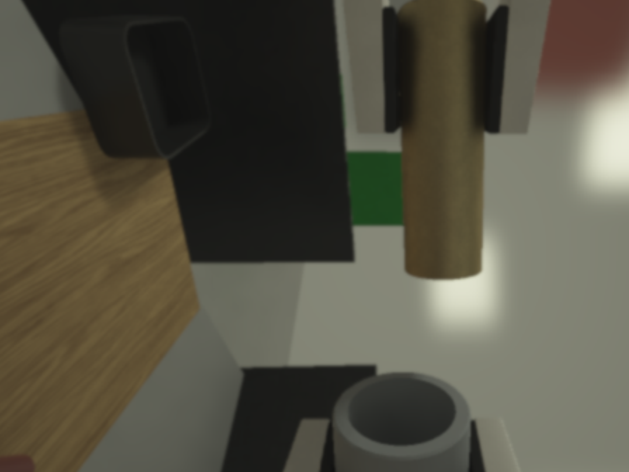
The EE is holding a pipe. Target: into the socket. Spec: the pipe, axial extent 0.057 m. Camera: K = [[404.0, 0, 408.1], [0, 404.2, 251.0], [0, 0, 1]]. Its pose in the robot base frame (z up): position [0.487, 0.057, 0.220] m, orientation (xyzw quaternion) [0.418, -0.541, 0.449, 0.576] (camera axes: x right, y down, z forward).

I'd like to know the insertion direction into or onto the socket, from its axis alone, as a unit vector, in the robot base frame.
[-1.00, 0.00, 0.01]

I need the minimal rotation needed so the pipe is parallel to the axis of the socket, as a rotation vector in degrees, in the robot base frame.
[0, -1, 1]

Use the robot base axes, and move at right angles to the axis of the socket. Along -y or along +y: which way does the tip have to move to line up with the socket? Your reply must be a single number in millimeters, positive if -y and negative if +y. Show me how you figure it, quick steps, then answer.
Move right ≈ -8.4 mm, along [0.01, 0.11, 0.99]
Move to the far side ≈ -28.4 mm, along [0.00, -0.99, 0.11]
y: -8.4 × 0.11 + -28.4 × -0.99 = 27.2 mm
=> -27.2

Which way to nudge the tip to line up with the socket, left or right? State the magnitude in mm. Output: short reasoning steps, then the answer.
Tip at (443, 268), socket at (401, 407)
Gap along the axis ≈ 19.1 mm
Pushed straight in, it lands at (441, 339)
Its miss has a component of 37.7 px right
Scale that way ≈ 4.46 px/mm
Offset = 37.7 / 4.46 = 8.5 mm
=> Left, 8.5 mm

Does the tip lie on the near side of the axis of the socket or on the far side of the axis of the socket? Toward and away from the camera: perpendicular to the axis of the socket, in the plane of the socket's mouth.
Far side

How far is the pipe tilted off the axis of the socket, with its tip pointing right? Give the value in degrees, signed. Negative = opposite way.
2

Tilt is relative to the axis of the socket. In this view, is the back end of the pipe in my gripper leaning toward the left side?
Yes

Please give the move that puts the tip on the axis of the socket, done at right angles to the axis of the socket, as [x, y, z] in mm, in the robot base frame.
[-0.1, 27.3, -11.5]

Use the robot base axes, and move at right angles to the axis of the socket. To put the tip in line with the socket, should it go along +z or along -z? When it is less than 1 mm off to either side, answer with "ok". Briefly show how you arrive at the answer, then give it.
Move right ≈ -8.4 mm, along [0.01, 0.11, 0.99]
Move to the far side ≈ -28.4 mm, along [0.00, -0.99, 0.11]
z: -8.4 × 0.99 + -28.4 × 0.11 = -11.4 mm
=> -z
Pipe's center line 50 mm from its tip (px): (441, 47)
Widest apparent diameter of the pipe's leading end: 77 px
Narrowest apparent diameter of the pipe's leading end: 21 px
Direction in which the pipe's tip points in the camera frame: [0.02, 0.97, 0.23]
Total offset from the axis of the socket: 29.7 mm
